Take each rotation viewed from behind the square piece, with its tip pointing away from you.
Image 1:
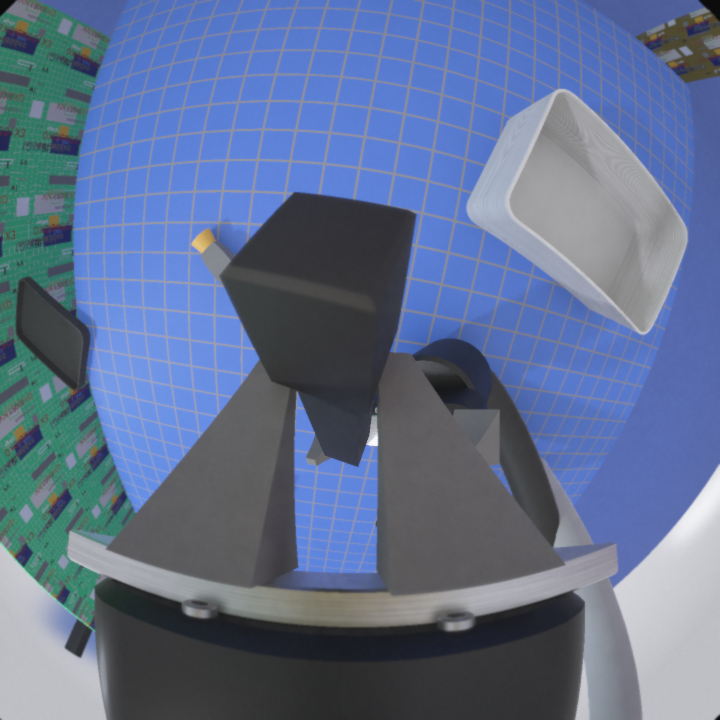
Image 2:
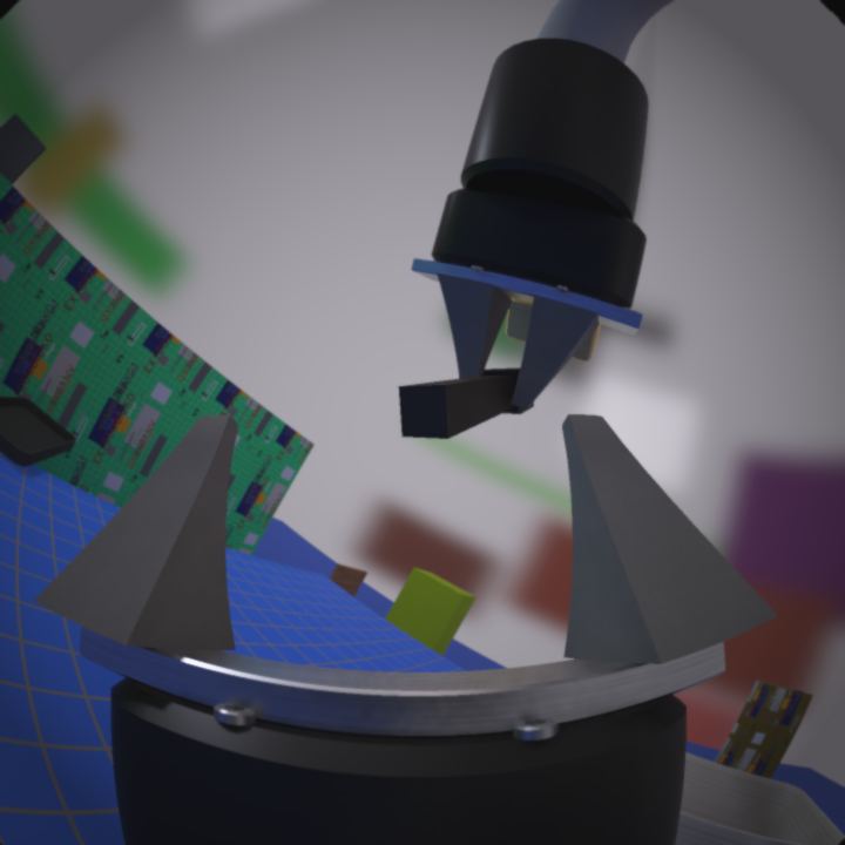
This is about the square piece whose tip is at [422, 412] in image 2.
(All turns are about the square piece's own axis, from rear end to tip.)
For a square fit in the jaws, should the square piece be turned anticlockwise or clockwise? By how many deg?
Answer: Anticlockwise, 19 deg
